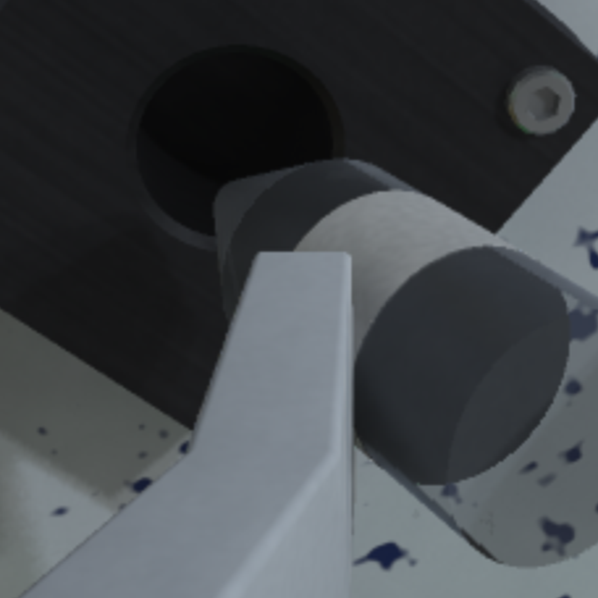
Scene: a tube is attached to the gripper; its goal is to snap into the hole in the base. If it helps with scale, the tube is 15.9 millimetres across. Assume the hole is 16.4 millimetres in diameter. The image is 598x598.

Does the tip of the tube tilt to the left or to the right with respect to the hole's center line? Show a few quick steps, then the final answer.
Tip at x=237, y=204
30 mm back along its center line: x=443, y=353
If it were straight, that would be at x=284, y=385
The difference has a component of 164.3 px to the right
At about 16.28 px/mm, that's 164.3 / 16.28 = 10.1 mm
Its back end leans asin(10.1 / 30) = 20° that way, so its tip points to the left
=> left
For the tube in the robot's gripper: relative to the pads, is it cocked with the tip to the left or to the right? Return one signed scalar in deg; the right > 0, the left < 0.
-30
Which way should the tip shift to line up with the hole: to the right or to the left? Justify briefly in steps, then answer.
Tip at x=237, y=204, hole at x=236, y=151
Gap along the axis ≈ 12.1 mm
Pushed straight in, it lands at x=223, y=151
Its miss has a component of 12.6 px to the left
Scale that way ≈ 12.11 px/mm
Offset = 12.6 / 12.11 = 1.0 mm
=> right
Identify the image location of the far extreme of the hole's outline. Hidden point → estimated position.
x=259, y=238
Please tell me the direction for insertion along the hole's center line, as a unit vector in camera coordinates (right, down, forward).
[-0.18, -0.39, 0.90]
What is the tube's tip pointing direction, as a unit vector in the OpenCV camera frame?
[-0.51, -0.33, 0.79]
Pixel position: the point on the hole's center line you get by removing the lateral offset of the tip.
x=251, y=204
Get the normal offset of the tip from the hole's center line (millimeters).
1.1
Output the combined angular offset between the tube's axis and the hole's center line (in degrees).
20
